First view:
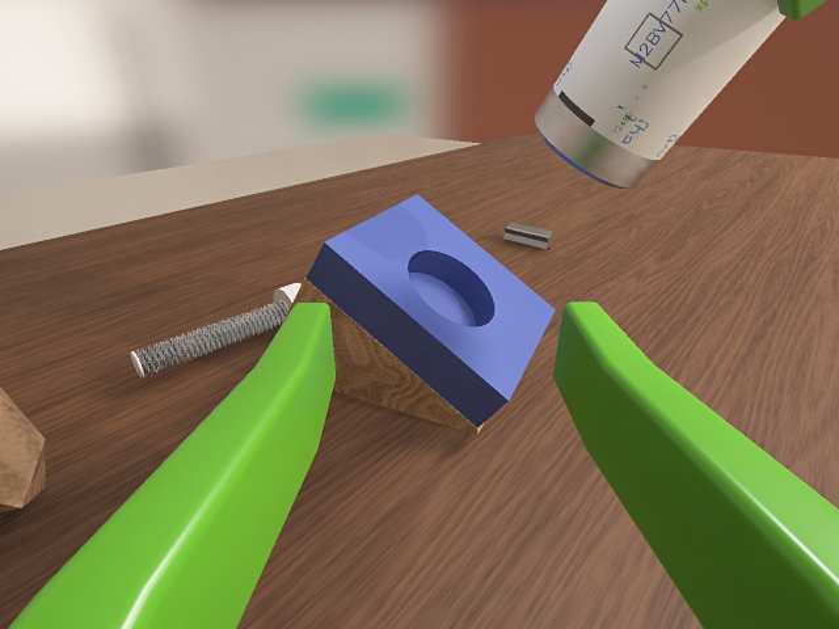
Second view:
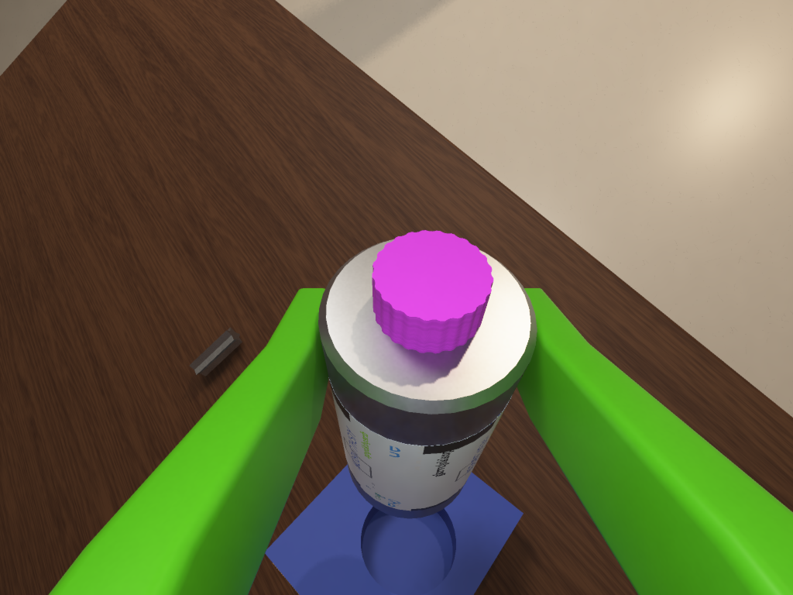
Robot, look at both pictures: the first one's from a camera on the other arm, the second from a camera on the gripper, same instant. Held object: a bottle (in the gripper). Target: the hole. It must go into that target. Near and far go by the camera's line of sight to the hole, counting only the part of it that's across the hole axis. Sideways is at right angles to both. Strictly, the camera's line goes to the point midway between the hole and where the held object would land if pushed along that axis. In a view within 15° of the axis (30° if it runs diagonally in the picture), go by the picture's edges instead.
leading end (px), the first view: [583, 152]
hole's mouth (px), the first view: [452, 286]
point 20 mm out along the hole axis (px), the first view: [474, 259]
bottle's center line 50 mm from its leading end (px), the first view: [675, 30]
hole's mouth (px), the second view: [408, 539]
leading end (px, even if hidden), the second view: [408, 452]
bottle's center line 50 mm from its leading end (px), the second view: [415, 400]
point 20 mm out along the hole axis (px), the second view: [409, 528]
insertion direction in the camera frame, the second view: [-0.01, 0.68, 0.73]
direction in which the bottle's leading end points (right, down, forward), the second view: [-0.02, 0.62, 0.78]
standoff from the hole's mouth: 87 mm
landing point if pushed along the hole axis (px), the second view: [403, 515]
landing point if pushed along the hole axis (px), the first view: [470, 289]
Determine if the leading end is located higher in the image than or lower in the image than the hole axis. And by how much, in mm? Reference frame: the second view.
higher, 12 mm
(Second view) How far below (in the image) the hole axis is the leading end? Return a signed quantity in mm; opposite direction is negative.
-12
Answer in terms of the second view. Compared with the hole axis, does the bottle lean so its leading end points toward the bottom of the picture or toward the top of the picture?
up
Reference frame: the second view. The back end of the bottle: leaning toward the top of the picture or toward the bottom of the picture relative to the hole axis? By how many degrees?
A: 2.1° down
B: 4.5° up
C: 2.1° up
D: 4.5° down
D
